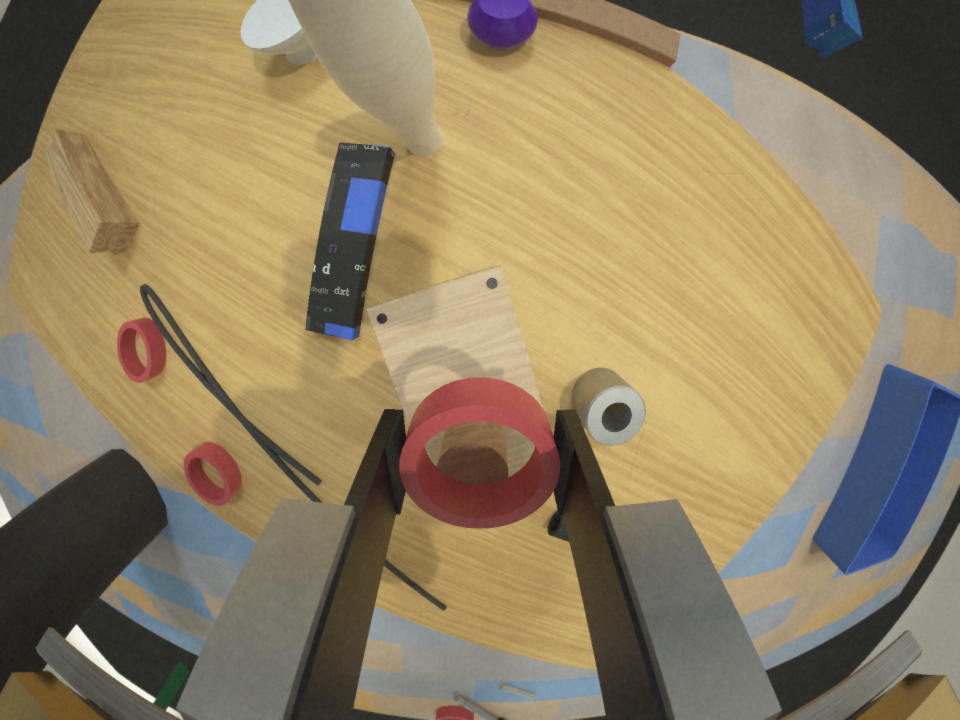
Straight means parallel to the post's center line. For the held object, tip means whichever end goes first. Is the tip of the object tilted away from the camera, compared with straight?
No
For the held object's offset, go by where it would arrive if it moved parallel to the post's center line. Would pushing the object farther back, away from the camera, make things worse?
No
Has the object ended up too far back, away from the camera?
No
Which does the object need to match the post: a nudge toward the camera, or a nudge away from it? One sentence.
It needs a nudge away from the camera.
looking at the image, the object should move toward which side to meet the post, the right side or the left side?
the left side
